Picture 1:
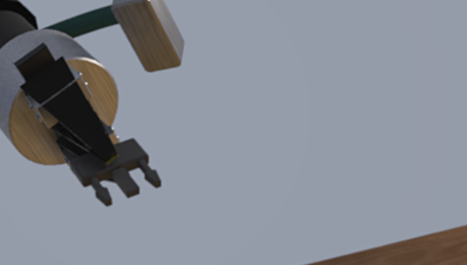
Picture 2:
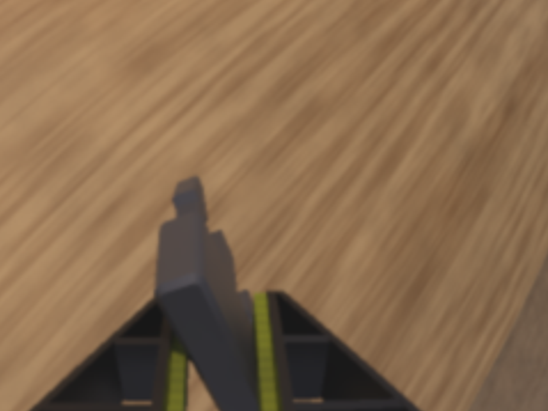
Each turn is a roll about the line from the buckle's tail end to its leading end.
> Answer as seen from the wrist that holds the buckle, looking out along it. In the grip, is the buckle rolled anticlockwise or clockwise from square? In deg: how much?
Anticlockwise, 20.0 degrees
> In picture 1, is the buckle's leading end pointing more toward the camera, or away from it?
Toward
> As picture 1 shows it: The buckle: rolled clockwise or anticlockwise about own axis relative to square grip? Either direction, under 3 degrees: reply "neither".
Clockwise
